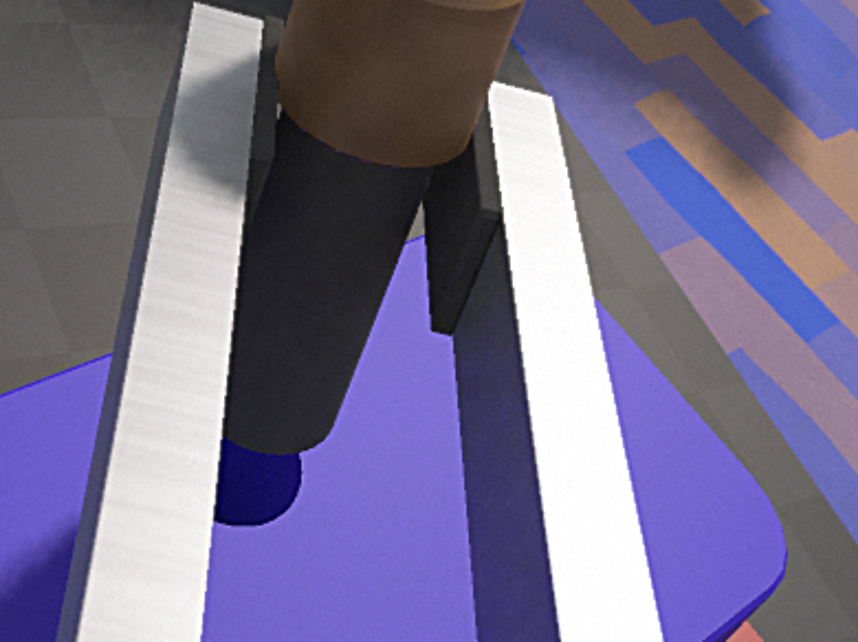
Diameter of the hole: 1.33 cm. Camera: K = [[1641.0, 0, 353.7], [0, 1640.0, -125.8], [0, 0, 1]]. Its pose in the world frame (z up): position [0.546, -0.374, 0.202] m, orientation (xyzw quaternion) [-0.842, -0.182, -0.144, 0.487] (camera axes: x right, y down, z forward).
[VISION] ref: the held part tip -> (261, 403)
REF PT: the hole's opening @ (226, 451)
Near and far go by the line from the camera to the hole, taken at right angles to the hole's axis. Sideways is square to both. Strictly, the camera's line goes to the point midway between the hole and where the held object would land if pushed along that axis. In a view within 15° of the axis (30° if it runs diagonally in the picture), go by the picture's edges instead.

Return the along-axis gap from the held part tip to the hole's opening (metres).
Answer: 0.0102 m
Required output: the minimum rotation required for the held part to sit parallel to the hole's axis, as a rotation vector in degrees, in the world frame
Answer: [6, 9, 0]
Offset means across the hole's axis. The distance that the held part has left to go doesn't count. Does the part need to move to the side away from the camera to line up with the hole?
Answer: Yes
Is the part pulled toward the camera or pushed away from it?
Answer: pulled
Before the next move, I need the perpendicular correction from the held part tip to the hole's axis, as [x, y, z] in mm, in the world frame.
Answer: [0.5, 3.5, 0.0]
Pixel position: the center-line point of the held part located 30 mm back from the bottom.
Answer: (380, 76)
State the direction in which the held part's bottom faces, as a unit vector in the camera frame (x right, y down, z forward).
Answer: [-0.29, 0.87, 0.40]
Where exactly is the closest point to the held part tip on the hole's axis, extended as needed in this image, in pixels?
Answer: (276, 372)
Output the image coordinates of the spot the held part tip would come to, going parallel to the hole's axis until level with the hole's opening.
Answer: (209, 483)
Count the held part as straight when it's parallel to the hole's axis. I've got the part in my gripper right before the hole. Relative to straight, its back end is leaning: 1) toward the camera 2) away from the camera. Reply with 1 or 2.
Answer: 2
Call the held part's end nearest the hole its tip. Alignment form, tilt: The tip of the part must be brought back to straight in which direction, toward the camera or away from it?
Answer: The tip must be brought back 4° away from the camera.
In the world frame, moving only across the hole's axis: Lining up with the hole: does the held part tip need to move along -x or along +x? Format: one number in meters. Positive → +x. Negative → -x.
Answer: 0.0005
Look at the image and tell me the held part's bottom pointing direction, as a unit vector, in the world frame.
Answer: [0.15, -0.10, -0.98]
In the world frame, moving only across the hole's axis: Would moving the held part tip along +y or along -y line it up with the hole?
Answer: +y
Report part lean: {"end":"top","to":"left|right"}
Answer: {"end":"top","to":"left"}
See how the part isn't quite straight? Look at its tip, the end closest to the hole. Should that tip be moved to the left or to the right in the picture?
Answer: Left
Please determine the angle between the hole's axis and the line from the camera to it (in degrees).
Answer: 42°
